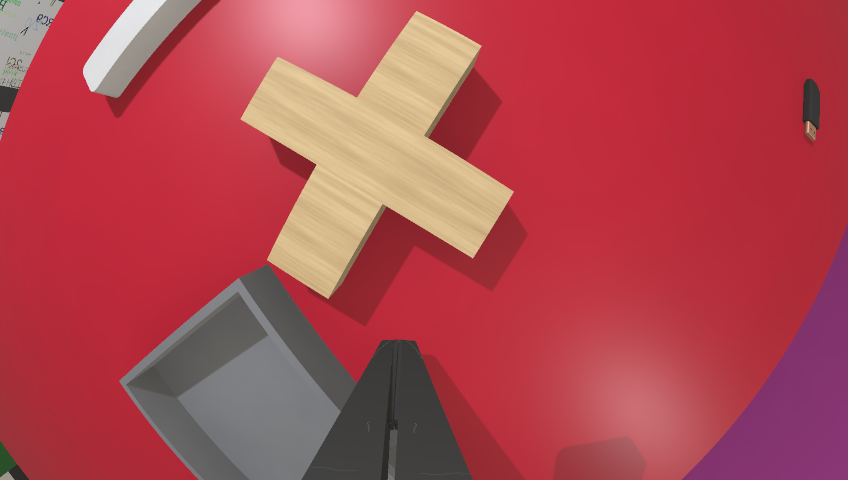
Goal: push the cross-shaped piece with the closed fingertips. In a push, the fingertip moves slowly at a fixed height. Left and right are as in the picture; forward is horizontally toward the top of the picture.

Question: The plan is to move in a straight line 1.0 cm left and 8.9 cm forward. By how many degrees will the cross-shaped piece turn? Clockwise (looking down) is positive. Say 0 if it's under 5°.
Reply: 0
